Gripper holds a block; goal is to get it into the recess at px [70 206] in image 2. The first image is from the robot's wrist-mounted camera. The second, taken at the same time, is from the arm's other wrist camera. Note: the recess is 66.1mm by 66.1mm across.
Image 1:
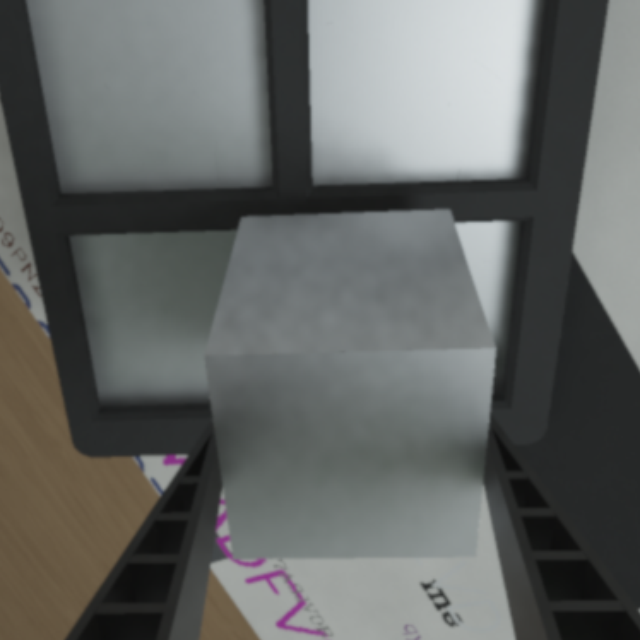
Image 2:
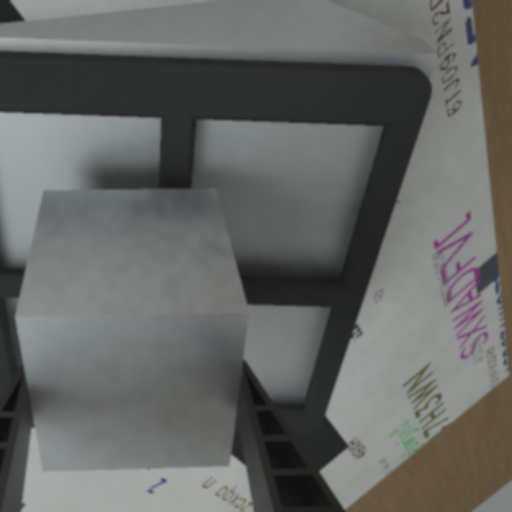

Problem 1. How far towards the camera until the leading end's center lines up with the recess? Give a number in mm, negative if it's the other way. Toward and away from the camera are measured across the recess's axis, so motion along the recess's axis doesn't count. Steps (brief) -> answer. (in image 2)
Image 2: leading end at (131, 265), recess at (70, 206)
Image 1: leading end at (347, 305), recess at (416, 322)
Let g be the gap along the axis, d the offset away from image 2's camera, and s the offset to the right in image 2
s ≈ 25.7 mm
In image 2 it looks 14.9 mm out along the axis: 0.5 g + 0.86 d - 0.09 s = 14.9
In image 1 it looks -11.3 mm out along the axis: 0.46 g - 0.8 d - 0.4 s = -11.3
Solving: g = 16.2 mm, d = 10.6 mm
=> 10.6

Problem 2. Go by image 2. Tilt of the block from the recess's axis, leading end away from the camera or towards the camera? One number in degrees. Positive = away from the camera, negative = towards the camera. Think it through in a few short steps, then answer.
If it were straight, the block would be seen about 34° from end-on
It's seen about 30° from end-on
Its rear end leans 34 - 30 = 4° towards the camera, so its leading end points away from the camera
=> 4

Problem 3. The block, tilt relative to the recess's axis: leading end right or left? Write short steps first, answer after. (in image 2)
Leading end at (131, 265)
50 mm back along its center line: (133, 346)
If it were straight, that would be at (126, 354)
The difference has a component of 6.1 px right
At about 3.15 px/mm, that's 6.1 / 3.15 = 1.9 mm
Its rear end leans asin(1.9 / 50) = 2° that way, so its leading end points left
=> left
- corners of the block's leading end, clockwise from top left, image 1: (241, 217), (450, 209), (441, 383), (258, 387)
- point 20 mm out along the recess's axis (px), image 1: (424, 350)
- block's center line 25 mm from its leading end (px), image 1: (348, 348)
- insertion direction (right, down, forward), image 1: [-0.01, -0.48, 0.88]
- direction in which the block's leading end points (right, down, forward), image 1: [0.04, -0.54, 0.84]
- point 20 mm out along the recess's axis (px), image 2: (64, 234)
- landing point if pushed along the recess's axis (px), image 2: (133, 241)
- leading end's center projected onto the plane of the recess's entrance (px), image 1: (344, 284)

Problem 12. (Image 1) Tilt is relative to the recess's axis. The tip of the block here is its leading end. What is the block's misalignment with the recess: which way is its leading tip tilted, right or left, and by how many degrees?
Right, 4 degrees

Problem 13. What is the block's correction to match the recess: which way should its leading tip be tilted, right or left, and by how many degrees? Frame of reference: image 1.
Left, 4 degrees
